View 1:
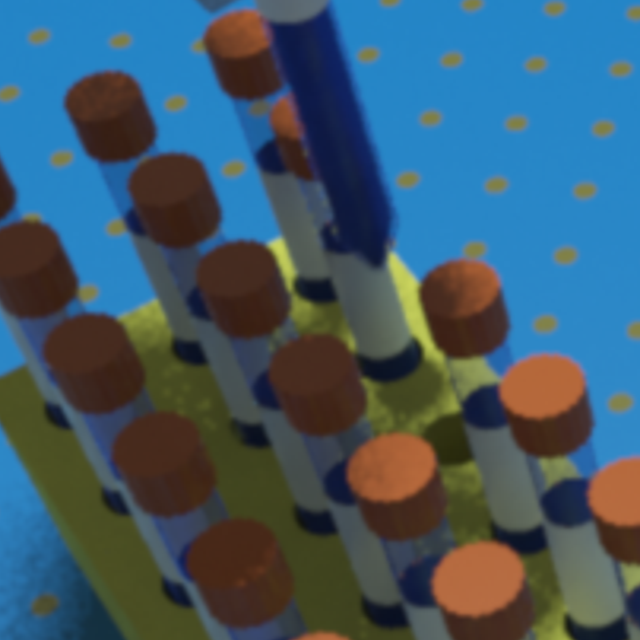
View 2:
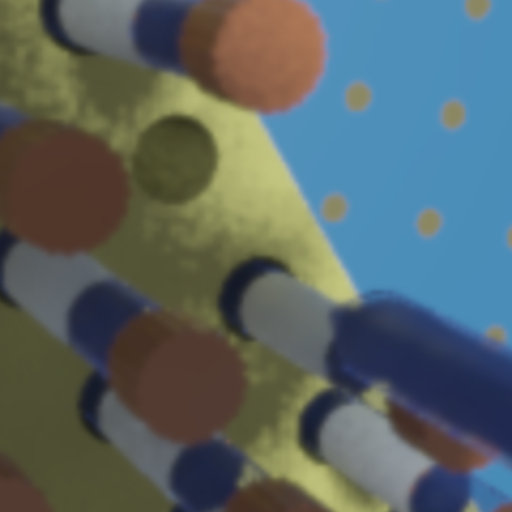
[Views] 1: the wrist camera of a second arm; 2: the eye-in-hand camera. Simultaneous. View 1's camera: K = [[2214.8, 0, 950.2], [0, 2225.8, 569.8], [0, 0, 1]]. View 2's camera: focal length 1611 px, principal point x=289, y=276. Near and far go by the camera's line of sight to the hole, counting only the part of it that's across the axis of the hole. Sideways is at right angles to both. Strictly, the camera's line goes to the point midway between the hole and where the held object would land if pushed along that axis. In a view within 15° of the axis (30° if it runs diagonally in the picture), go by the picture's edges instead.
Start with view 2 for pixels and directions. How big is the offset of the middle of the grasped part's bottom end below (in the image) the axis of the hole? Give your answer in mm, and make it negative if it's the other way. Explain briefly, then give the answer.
Leading end at x=338, y=314, hole at x=176, y=159
Gap along the axis ≈ 42.8 mm
Pushed straight in, it lands at x=168, y=222
Its miss has a component of 59.5 px down in the image
Scale that way ≈ 8.72 px/mm
Offset = 59.5 / 8.72 = 6.8 mm
Answer: 6.8

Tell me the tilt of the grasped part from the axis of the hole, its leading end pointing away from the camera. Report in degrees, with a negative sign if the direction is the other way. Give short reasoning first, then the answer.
If it were straight, the grasped part would be seen about 31° from end-on
It's seen about 31° from end-on
Its tail end leans 31 - 31 = 0°
Answer: 0

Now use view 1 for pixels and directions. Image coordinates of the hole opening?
x=455, y=438

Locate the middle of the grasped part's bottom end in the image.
x=379, y=266

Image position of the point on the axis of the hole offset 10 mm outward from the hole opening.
x=441, y=393

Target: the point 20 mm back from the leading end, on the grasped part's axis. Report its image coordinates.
x=341, y=150

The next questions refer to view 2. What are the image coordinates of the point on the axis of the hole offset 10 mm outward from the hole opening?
x=209, y=174

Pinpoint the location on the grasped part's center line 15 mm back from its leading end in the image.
x=420, y=358

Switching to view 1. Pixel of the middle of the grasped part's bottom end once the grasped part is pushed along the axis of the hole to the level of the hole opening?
x=447, y=477
